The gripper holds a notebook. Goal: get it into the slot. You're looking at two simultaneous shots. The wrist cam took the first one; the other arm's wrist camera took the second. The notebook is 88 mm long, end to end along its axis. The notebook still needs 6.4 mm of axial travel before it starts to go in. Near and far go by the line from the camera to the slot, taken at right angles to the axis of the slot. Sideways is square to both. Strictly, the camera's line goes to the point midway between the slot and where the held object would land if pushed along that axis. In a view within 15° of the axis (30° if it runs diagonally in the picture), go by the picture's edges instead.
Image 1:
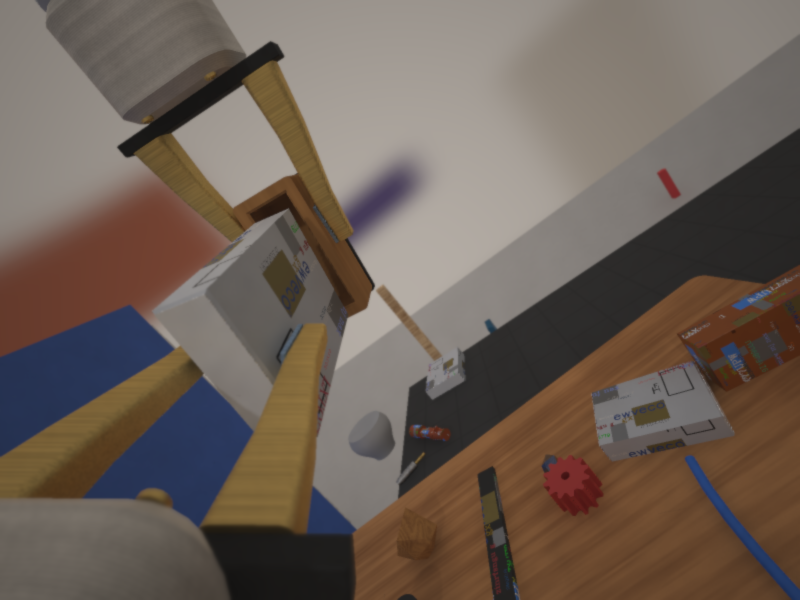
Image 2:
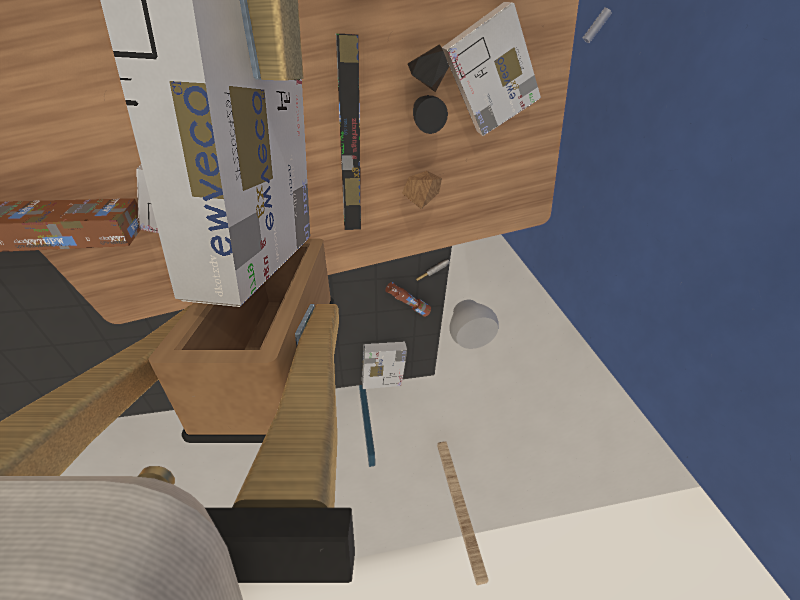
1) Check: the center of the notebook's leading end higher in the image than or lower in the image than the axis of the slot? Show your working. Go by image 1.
Leading end at (304, 271), slot at (303, 260)
Gap along the axis ≈ 6.4 mm
Pushed straight in, it lands at (307, 267)
Its miss has a component of 7.3 px toward the bottom of the picture
Scale that way ≈ 1.78 px/mm
Offset = 7.3 / 1.78 = 4.1 mm
Answer: Lower
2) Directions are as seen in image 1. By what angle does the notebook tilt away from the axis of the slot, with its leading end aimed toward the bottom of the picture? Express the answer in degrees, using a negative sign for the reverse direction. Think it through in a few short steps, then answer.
Leading end at (304, 271)
50 mm back along its center line: (276, 321)
If it were straight, that would be at (274, 307)
The difference has a component of 14.4 px toward the bottom of the picture
At about 2.26 px/mm, that's 14.4 / 2.26 = 6.4 mm
Its tail end leans asin(6.4 / 50) = 7° that way, so its leading end points toward the top of the picture
Answer: -7
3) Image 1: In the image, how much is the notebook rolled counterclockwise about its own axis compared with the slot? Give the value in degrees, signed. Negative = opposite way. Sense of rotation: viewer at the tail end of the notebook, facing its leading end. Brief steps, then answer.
Across its leading end, its midline runs from (272, 216) to (332, 318)
Matched to the slot, that would run from (267, 219) to (337, 316)
So it's rolled about 6° clockwise
Answer: -6
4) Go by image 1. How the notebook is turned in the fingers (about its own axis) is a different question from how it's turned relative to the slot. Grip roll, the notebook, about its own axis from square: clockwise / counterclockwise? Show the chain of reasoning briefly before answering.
Across its leading end, its midline runs from (272, 216) to (332, 318)
Square in the fingers, that would run from (296, 211) to (311, 322)
So it's rolled about 22° counterclockwise
Answer: Counterclockwise
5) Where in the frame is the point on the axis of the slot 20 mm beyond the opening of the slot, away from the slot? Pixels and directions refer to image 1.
(293, 271)
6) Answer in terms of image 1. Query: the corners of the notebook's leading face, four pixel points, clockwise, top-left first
(257, 223), (288, 209), (346, 313), (319, 323)
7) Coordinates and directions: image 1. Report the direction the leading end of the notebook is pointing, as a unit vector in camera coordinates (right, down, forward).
[0.01, -0.48, 0.88]
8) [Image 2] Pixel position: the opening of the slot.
(256, 285)
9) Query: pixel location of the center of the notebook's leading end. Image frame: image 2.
(257, 264)
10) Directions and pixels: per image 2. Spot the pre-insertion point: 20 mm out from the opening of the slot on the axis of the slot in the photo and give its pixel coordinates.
(243, 235)
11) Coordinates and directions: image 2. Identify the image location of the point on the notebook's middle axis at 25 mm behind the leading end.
(248, 195)
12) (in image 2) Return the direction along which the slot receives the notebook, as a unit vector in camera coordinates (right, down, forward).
[0.00, 0.83, 0.56]
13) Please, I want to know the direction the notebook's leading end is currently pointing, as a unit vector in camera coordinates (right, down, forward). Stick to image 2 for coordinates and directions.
[-0.06, 0.88, 0.46]
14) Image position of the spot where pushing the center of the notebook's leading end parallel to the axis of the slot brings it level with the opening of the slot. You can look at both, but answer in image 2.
(260, 279)
